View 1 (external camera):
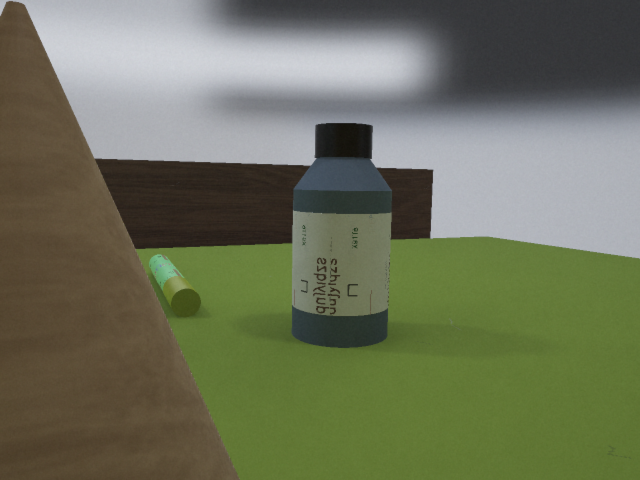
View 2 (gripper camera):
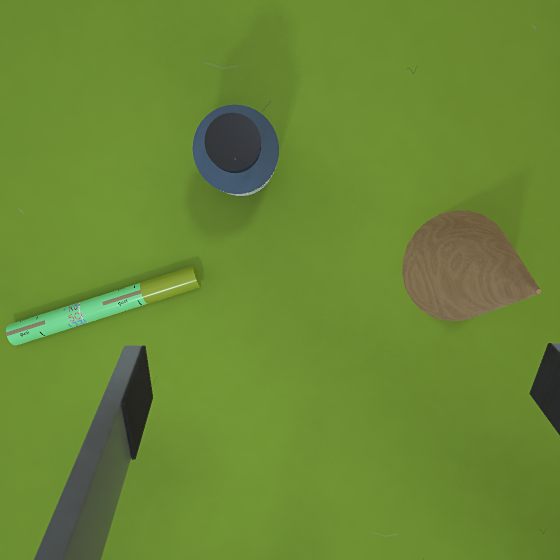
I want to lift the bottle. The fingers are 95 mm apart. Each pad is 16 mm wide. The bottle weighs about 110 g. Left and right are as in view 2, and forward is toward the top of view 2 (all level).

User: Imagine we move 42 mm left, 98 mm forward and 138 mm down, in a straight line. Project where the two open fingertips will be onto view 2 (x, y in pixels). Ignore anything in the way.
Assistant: (120, 85) and (311, 88)

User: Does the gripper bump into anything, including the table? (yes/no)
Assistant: no

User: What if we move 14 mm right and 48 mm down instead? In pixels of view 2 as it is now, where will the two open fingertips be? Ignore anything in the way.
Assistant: (225, 321) and (496, 320)

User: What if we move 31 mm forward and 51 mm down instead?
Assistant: (181, 231) and (458, 232)

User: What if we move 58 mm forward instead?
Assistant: (138, 120) and (559, 126)

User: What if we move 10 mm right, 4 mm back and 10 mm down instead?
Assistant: (199, 372) and (553, 369)

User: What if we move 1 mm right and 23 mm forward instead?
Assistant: (151, 277) and (551, 277)
